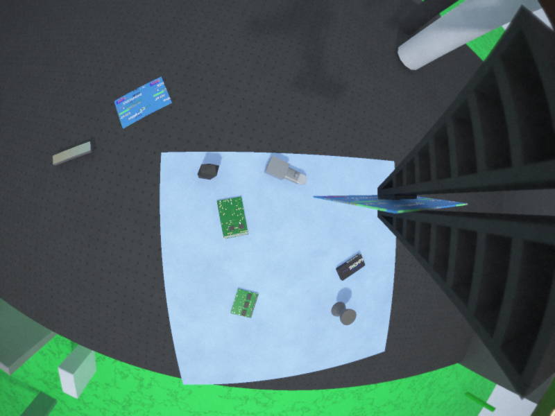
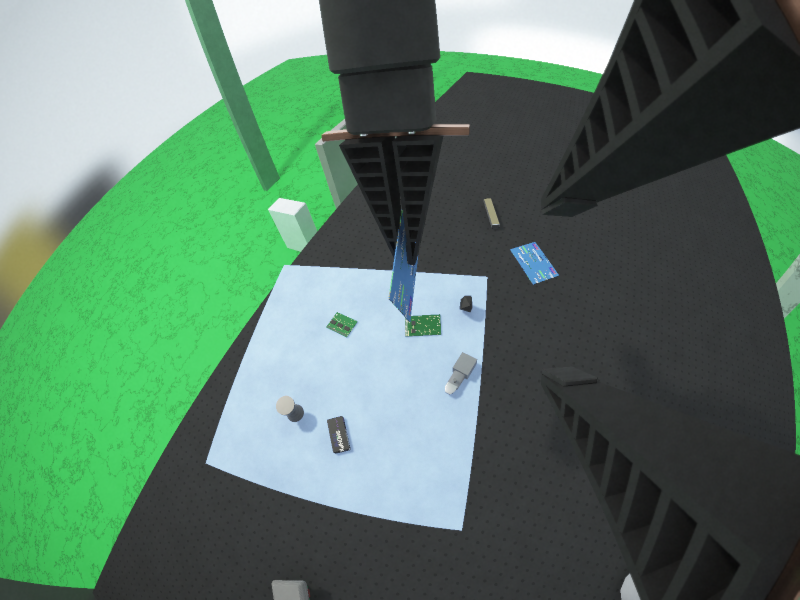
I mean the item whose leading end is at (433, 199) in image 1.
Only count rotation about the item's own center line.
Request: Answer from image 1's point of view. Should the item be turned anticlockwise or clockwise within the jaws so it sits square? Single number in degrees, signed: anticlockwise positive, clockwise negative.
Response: 7
